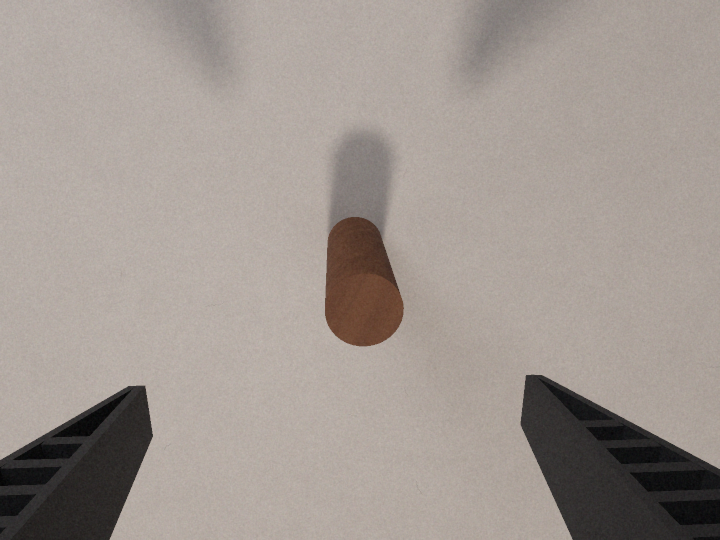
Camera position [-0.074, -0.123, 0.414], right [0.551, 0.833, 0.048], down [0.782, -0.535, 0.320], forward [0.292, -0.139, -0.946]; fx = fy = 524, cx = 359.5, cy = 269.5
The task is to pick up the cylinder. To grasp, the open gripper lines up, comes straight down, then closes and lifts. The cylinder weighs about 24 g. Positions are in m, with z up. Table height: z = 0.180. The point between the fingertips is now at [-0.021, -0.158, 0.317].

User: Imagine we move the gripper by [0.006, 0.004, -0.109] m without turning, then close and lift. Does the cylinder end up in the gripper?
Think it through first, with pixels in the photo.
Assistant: Open fingertips: [255, 262] and [449, 259]
Their height above the table: 0.028 m
Way in: clear.
The fingers overlap it by 0.051 m from their tips.
Width at the pads: 0.024 m
Once gripped, the pads press on it head-on.
Weight: about 24 g
Center of mass: [358, 271], 0.001 m horizontally from the middle of where it's gripped
The pads can hold that.
Answer: Yes.
